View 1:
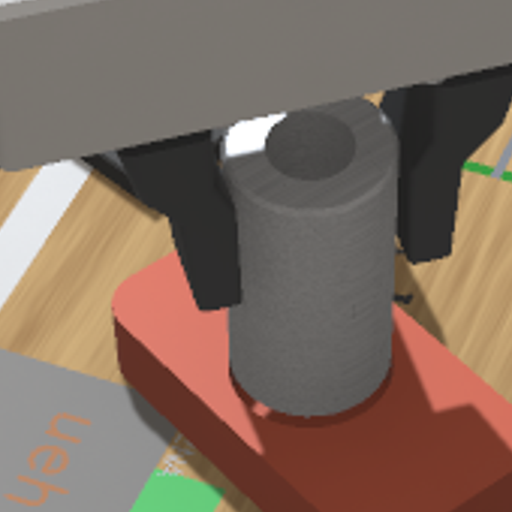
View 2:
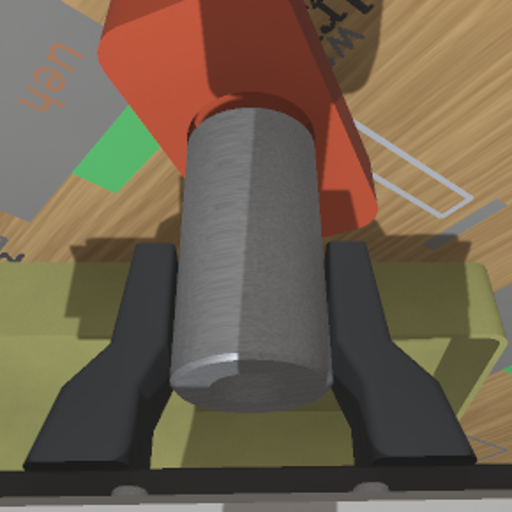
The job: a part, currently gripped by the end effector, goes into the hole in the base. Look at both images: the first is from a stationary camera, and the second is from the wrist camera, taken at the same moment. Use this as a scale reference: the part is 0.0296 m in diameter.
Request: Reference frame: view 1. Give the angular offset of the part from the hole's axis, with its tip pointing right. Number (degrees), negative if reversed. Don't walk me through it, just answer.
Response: -1

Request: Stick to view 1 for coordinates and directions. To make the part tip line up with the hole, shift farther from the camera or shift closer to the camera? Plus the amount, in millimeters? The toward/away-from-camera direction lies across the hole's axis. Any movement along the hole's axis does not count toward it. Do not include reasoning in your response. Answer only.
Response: 0 mm

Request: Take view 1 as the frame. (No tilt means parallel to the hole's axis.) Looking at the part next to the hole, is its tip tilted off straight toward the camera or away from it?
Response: Its tip is tilted off away from the camera.
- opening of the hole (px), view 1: (310, 365)
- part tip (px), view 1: (310, 350)
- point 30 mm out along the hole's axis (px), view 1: (306, 250)
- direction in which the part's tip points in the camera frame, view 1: [0.01, 0.59, 0.81]
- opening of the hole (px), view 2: (251, 141)
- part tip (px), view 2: (251, 152)
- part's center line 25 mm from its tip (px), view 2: (251, 243)
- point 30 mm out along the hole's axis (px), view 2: (251, 243)
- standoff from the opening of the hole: 4 mm
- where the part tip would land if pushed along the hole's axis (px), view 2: (251, 141)
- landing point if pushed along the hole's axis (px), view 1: (310, 364)

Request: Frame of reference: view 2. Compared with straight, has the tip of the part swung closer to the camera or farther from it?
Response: closer

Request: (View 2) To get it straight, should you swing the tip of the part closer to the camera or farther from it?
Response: farther
